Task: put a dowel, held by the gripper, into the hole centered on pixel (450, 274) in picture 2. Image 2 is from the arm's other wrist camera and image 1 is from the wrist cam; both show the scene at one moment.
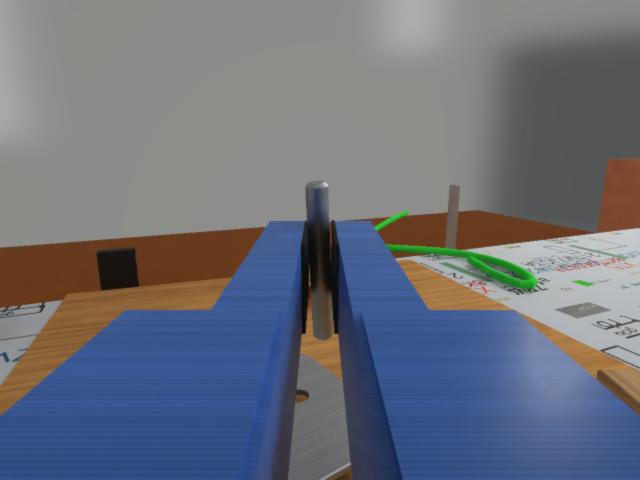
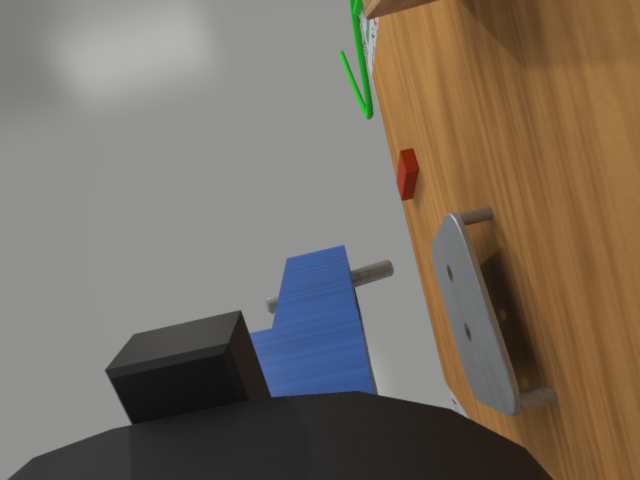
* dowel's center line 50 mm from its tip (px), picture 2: (275, 303)
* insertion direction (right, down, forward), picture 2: [0.97, -0.23, -0.08]
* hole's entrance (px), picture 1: (298, 395)
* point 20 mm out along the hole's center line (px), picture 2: (402, 284)
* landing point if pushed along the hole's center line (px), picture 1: (323, 394)
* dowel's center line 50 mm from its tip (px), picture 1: (316, 193)

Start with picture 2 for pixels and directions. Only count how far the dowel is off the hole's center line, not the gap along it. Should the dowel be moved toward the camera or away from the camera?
away from the camera

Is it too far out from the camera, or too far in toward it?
Too far in toward the camera, 3.2 mm.
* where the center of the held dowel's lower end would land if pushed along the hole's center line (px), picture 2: (446, 254)
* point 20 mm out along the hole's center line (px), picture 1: (297, 344)
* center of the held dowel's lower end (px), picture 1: (323, 336)

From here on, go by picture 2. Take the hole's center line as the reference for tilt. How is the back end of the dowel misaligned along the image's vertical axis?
Tilted down

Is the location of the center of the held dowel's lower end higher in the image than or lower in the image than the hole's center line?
higher

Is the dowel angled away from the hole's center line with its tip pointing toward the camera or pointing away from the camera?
away

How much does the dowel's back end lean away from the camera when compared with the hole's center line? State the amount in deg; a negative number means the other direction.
-5
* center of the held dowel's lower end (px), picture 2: (391, 266)
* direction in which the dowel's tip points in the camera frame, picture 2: [0.95, -0.30, 0.02]

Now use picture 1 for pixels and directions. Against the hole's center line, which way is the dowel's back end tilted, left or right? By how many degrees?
left, 2°

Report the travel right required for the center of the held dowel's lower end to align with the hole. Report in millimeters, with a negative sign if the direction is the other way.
-8.8
